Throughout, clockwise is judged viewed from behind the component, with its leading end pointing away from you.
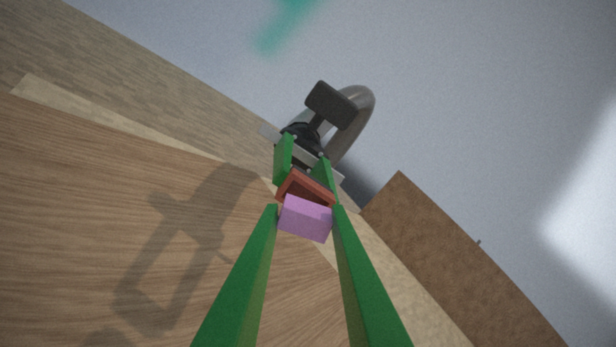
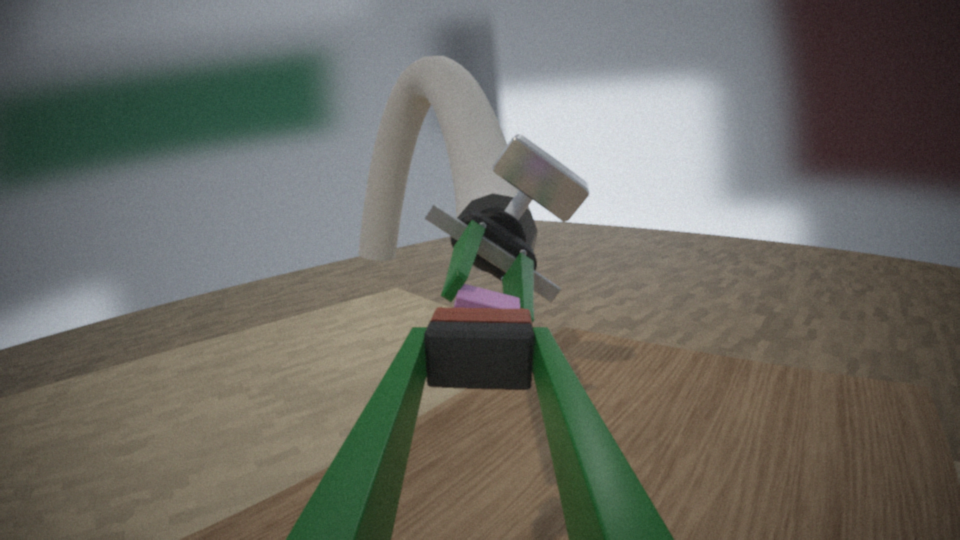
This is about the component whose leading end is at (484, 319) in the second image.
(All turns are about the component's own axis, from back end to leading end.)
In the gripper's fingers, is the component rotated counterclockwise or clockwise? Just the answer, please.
Clockwise
